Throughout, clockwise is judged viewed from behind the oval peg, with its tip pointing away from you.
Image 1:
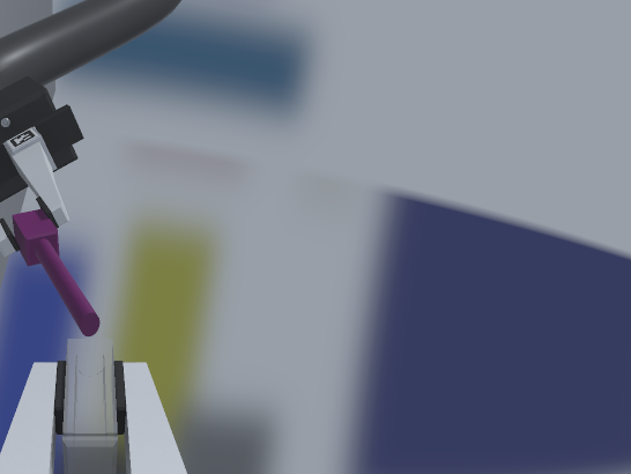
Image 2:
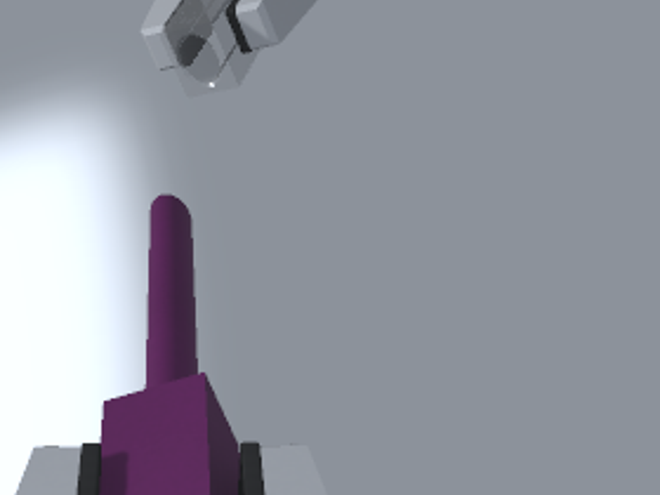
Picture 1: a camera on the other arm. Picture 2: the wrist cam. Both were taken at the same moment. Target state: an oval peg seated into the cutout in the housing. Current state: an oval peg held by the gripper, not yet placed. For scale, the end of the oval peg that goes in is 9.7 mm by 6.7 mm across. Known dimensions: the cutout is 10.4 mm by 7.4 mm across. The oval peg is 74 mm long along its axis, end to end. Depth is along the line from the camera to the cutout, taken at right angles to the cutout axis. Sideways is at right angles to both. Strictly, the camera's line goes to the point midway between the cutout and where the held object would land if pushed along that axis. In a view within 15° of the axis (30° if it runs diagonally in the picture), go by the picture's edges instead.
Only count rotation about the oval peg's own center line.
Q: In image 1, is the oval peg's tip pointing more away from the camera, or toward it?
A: toward
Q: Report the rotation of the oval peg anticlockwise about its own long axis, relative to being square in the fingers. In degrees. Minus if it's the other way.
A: 20
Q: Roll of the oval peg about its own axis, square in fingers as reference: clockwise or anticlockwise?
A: anticlockwise
